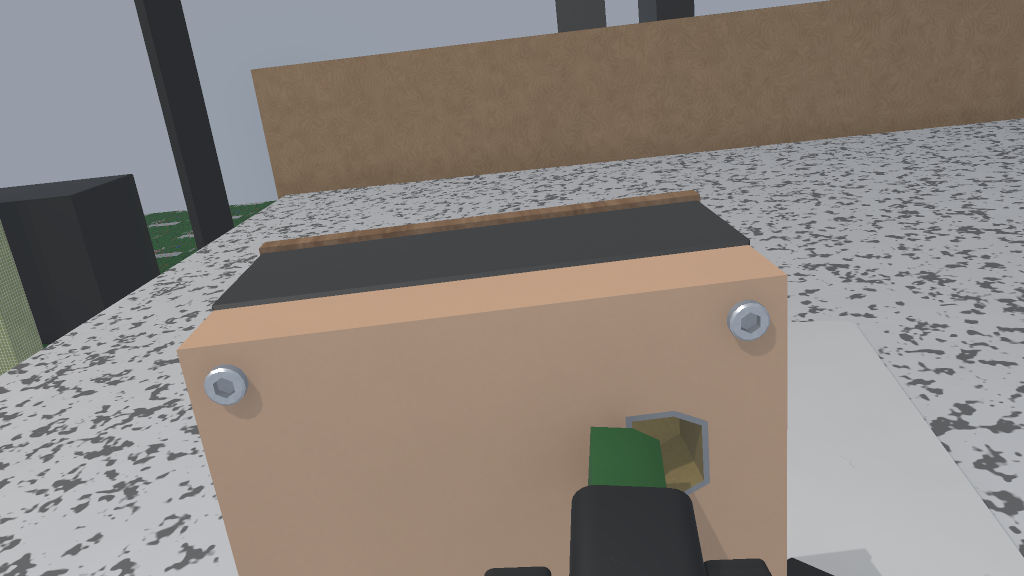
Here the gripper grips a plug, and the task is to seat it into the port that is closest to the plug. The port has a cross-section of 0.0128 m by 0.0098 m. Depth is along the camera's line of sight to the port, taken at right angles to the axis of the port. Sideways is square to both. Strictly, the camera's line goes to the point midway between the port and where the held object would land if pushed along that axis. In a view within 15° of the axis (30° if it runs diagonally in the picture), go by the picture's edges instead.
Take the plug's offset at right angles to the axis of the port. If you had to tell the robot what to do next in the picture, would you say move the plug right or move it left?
I'd say move it right.

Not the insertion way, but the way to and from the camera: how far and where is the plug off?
3.4 mm too close to the camera

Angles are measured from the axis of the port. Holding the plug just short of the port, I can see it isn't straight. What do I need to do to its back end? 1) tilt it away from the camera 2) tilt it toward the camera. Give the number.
2

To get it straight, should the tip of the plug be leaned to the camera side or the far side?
Lean it 6° to the far side.

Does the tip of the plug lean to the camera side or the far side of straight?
It leans to the camera side, by 6°.

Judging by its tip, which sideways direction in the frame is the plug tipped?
Right

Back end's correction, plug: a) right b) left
a

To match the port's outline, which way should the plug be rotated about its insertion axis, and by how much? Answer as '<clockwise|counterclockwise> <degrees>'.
counterclockwise 6

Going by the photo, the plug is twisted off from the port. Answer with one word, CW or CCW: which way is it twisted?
CW

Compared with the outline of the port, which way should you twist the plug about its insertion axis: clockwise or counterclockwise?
Twist it counterclockwise.
